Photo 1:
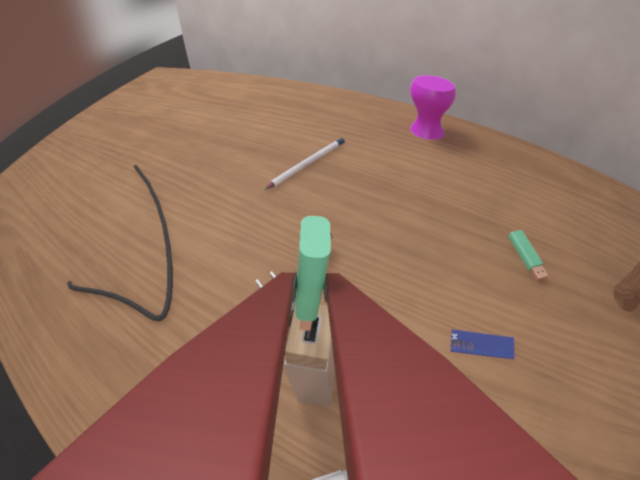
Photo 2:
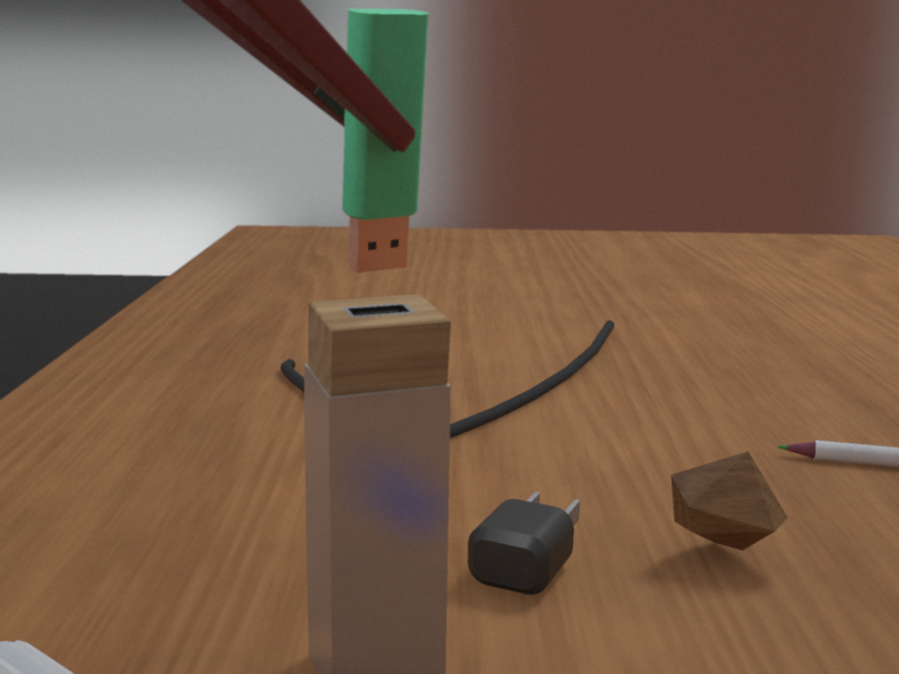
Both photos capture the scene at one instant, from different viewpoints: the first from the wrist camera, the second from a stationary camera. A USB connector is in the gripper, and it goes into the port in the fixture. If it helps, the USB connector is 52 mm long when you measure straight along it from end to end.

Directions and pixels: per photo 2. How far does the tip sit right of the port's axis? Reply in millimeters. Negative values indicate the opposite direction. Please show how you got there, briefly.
Tip at [377, 267], port at [378, 310]
Gap along the axis ≈ 8.6 mm
Pushed straight in, it lands at [376, 305]
Its miss has a component of 2.8 px left
Scale that way ≈ 4.68 px/mm
Offset = 2.8 / 4.68 = 0.6 mm
Answer: -0.6
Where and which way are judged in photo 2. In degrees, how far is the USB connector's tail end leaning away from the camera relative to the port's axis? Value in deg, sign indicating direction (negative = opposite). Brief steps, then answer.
If it were straight, the USB connector would be seen about 74° from end-on
It's seen about 71° from end-on
Its tail end leans 74 - 71 = 3° towards the camera, so its tip points away from the camera
Answer: -3
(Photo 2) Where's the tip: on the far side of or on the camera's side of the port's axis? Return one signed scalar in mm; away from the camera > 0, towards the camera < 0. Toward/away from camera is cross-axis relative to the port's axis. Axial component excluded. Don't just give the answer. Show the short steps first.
Photo 2: tip at [377, 267], port at [378, 310]
Photo 1: tip at [305, 317], port at [311, 328]
Let g be the gap along the axis, d the offset away from photo 2's camera, and s the offset to the right in photo 2
s ≈ -0.6 mm
In photo 2 it looks 9.1 mm out along the axis: 0.95 g + 0.32 d = 9.1
In photo 1 it looks -3.1 mm across the axis (right is positive): -0.92 d + 0.4 s = -3.1
Solving: g = 8.5 mm, d = 3.1 mm
Answer: 3.1
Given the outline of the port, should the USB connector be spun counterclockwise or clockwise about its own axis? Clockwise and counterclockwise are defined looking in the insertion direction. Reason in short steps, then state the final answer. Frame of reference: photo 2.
Across its tip, its midline runs from [352, 270] to [402, 264]
Matched to the port, that would run from [350, 268] to [404, 265]
So it's rolled about 9° counterclockwise
Answer: Clockwise
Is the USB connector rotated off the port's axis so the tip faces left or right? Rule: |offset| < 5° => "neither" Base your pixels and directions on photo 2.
neither
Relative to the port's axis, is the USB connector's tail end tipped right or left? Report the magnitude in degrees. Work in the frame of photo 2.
0°
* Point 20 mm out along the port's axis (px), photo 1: [313, 306]
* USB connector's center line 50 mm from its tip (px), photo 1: [314, 240]
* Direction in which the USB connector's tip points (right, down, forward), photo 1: [-0.09, 0.64, 0.76]
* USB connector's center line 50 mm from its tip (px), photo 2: [387, 24]
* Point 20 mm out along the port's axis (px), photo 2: [382, 218]
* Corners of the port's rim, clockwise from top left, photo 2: [347, 308], [402, 304], [410, 311], [354, 316]
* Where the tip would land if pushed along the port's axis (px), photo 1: [304, 326]
